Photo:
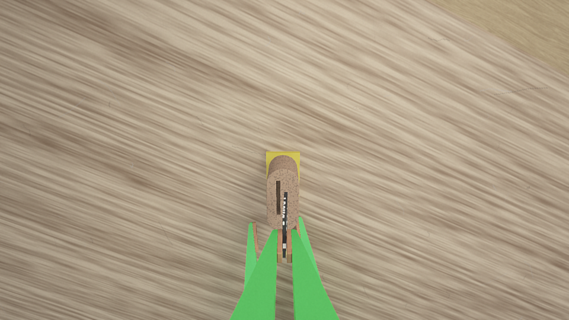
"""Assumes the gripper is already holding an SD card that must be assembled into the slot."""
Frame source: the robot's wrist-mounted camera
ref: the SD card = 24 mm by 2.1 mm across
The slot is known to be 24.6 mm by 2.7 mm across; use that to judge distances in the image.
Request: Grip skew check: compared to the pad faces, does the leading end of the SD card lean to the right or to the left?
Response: Right

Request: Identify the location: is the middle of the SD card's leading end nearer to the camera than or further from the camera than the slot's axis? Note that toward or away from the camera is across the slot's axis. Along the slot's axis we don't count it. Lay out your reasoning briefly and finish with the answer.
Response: Leading end at (285,209), slot at (278,198)
Gap along the axis ≈ 10.8 mm
Pushed straight in, it lands at (285,201)
Its miss has a component of 3.5 px further from the camera
Scale that way ≈ 1.37 px/mm
Offset = 3.5 / 1.37 = 2.6 mm
Final answer: Further

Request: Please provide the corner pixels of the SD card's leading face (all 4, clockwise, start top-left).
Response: (284,191), (287,191), (287,226), (284,226)

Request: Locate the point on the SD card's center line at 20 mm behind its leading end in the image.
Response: (284,226)

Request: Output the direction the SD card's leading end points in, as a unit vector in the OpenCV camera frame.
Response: [0.03, -0.32, 0.95]

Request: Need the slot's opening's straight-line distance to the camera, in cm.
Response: 19.4 cm

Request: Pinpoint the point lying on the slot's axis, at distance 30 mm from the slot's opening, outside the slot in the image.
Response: (277,221)

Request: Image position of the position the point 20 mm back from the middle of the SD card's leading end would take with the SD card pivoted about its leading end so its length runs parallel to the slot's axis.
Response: (286,226)
